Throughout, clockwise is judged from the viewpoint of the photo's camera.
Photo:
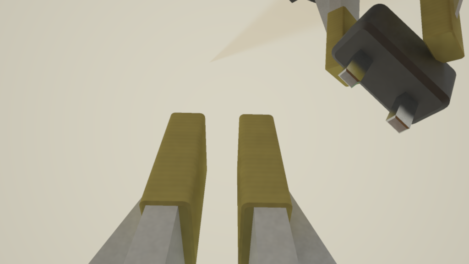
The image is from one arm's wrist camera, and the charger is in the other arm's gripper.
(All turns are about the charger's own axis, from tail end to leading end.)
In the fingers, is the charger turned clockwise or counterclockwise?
Counterclockwise
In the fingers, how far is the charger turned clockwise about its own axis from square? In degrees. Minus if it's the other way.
-25
